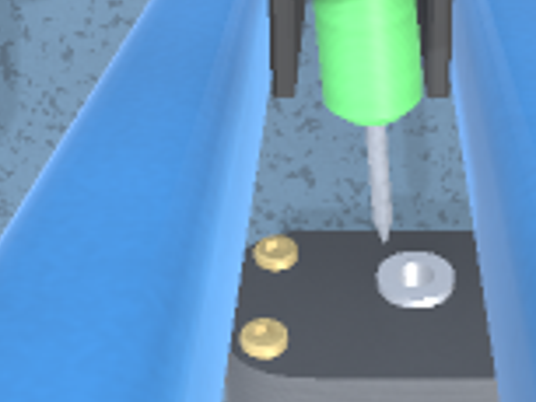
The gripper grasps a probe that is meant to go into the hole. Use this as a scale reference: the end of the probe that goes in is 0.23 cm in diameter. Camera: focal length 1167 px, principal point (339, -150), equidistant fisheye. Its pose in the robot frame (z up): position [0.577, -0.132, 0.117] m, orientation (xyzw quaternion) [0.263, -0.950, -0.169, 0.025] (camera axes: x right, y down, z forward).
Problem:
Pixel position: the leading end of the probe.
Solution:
(384, 241)

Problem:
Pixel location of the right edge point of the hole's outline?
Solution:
(434, 275)

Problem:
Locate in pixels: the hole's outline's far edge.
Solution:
(415, 263)

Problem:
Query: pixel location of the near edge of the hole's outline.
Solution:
(415, 287)

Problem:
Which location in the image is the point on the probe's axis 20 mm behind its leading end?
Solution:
(373, 101)

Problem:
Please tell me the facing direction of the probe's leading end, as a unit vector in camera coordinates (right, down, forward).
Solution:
[0.08, 0.94, 0.32]

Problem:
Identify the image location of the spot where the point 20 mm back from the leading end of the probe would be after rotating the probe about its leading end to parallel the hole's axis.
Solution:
(386, 102)

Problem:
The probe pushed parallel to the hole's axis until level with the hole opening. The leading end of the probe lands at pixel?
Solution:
(384, 250)

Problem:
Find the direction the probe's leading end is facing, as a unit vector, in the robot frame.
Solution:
[-0.58, 0.82, 0.01]

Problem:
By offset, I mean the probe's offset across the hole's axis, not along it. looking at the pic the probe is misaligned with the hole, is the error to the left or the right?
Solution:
to the left

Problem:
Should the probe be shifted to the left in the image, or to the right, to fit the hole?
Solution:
It should be shifted to the right.

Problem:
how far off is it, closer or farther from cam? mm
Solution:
farther, 4.5 mm

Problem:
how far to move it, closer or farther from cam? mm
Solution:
closer, 4.5 mm

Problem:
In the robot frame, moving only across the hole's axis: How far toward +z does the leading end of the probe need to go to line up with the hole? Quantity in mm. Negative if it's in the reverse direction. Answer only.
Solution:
4.6

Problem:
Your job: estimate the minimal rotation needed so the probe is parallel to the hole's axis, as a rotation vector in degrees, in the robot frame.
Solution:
[-1, 0, -4]

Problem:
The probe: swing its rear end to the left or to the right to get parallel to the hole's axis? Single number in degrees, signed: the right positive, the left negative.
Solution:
4

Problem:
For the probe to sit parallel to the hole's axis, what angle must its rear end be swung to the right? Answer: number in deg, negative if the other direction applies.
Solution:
4

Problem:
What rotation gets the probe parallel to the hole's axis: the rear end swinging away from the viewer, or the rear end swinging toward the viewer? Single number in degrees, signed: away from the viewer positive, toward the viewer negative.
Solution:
-1

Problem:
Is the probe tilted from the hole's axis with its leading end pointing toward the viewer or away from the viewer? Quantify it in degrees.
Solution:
1° toward

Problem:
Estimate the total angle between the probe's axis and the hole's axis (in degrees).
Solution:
4
